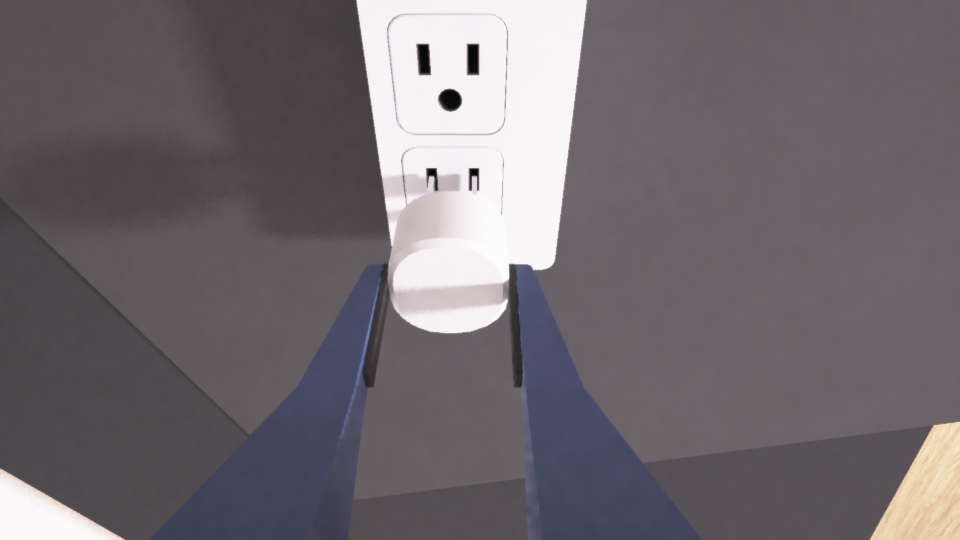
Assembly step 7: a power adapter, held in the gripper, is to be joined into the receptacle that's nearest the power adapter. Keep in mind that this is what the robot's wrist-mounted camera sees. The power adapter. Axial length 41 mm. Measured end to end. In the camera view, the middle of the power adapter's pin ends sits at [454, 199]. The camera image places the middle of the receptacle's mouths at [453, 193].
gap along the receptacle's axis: 2.3 mm
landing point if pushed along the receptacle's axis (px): [454, 194]
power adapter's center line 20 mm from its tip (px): [451, 240]
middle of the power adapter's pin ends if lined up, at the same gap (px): [453, 198]
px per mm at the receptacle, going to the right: 3.2
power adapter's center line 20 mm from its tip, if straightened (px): [451, 240]
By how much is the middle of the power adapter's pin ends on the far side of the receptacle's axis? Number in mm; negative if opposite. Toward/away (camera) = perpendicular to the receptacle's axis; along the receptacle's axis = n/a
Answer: 0.3
